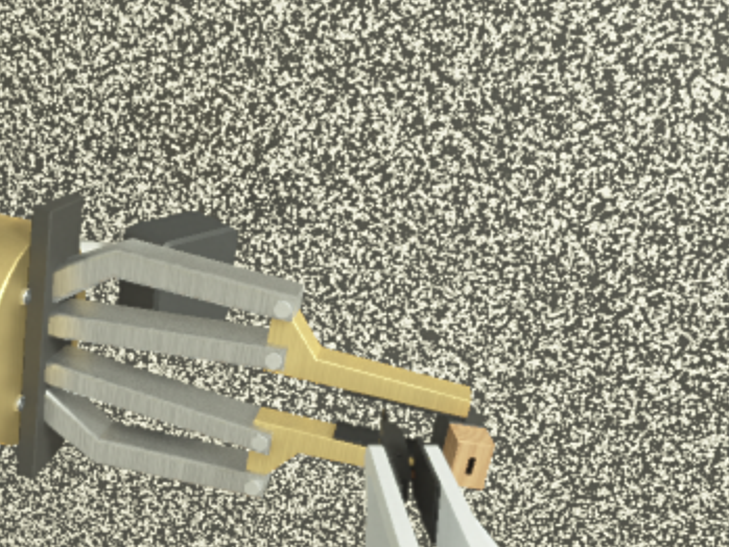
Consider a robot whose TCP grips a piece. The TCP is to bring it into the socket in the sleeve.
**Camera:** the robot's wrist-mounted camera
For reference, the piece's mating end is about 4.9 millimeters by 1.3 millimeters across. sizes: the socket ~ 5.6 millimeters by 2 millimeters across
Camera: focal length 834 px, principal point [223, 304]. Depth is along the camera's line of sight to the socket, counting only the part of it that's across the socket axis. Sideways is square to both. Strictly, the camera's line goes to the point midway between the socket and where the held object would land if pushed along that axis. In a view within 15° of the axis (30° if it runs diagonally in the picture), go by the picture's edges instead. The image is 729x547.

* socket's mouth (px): [470, 466]
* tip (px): [383, 416]
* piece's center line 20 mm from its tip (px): [392, 456]
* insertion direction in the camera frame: [0.04, -0.34, 0.94]
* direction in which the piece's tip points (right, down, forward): [0.08, -0.33, 0.94]
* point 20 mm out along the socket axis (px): [490, 510]
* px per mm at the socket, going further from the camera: 3.4
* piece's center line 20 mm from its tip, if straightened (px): [395, 456]
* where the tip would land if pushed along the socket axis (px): [383, 416]
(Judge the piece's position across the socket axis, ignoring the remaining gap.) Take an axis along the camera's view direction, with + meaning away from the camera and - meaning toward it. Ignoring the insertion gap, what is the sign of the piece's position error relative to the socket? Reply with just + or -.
-
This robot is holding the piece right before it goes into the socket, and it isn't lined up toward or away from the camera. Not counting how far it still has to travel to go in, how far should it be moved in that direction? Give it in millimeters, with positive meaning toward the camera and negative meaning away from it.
-21.7 mm
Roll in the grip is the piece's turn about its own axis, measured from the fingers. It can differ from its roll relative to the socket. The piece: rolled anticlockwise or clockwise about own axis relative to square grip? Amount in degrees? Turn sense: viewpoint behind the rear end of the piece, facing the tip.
Unclear from this view: somewhere between 9° clockwise and 21° anticlockwise. I'd look again from closer, or from another side.
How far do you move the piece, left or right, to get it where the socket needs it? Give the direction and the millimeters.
15.8 mm right
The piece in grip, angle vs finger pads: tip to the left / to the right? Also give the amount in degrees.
right, 4°
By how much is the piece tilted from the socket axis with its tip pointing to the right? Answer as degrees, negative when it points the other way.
2
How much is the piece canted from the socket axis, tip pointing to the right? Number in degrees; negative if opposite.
2
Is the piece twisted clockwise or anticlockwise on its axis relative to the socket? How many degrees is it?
Can't tell exactly from this view: somewhere between 9° clockwise and 21° anticlockwise. I'd look again from closer, or from another side.
